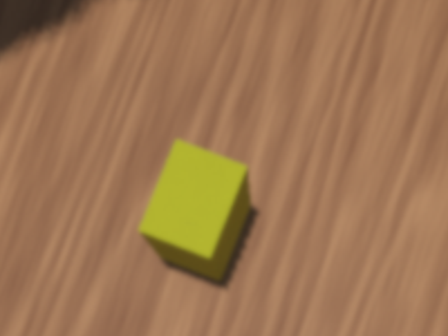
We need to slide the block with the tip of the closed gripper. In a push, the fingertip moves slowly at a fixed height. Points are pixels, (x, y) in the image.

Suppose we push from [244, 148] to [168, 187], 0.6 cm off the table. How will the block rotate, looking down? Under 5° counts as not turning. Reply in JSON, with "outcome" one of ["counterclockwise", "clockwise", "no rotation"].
{"outcome": "counterclockwise"}
